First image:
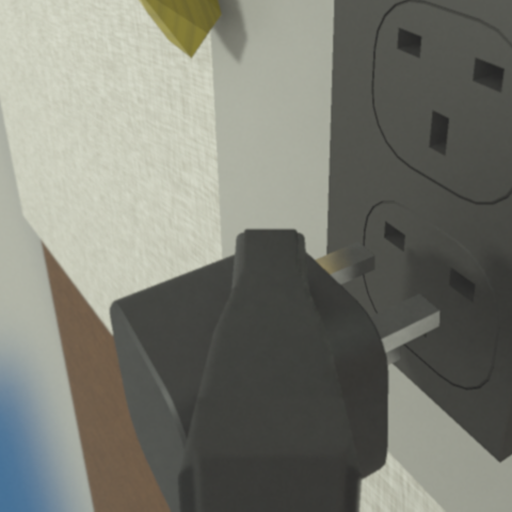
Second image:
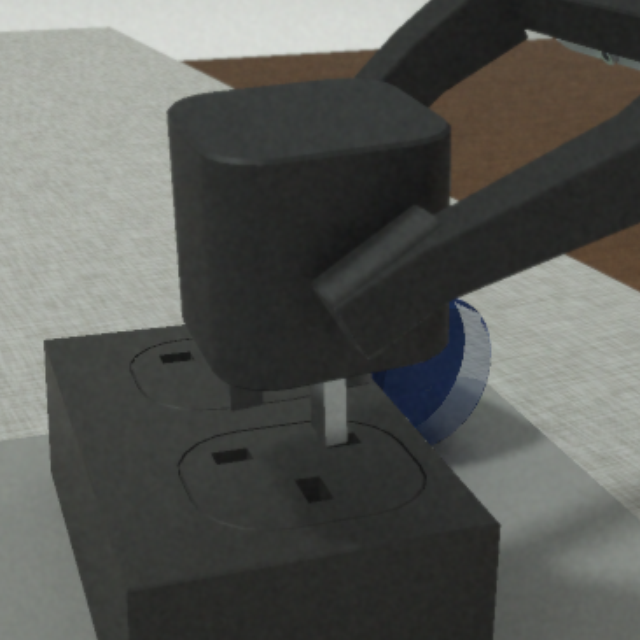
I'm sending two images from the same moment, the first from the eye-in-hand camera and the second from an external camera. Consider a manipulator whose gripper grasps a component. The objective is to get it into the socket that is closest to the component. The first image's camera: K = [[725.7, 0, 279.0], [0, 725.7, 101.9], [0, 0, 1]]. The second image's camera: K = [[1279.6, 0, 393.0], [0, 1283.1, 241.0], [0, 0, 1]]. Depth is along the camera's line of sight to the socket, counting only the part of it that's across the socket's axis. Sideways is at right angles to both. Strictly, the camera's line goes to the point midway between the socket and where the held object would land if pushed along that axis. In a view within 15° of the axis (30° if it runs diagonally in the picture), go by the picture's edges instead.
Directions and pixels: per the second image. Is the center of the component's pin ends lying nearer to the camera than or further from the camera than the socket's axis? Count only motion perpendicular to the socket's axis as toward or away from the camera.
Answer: further
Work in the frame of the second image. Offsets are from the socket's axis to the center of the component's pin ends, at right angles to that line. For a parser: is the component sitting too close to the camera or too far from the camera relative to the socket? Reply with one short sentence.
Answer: It is too far from the camera.
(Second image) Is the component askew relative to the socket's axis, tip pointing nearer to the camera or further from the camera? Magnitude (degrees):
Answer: 4 deg further
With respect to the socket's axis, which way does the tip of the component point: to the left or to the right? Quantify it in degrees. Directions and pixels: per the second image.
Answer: 2 deg right
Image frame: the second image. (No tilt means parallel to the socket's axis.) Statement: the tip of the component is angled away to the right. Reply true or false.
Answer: true
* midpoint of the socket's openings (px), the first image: (423, 292)
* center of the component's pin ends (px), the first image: (397, 314)
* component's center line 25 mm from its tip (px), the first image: (302, 359)
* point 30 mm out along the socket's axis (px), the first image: (320, 342)
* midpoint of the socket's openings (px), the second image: (301, 470)
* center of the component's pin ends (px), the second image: (315, 416)
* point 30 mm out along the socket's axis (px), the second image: (303, 321)
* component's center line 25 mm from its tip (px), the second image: (311, 294)
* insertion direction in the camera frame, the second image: [-0.03, 0.95, 0.31]
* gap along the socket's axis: 10.5 mm
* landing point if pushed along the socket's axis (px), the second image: (314, 467)
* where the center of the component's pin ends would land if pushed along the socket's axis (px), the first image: (431, 297)
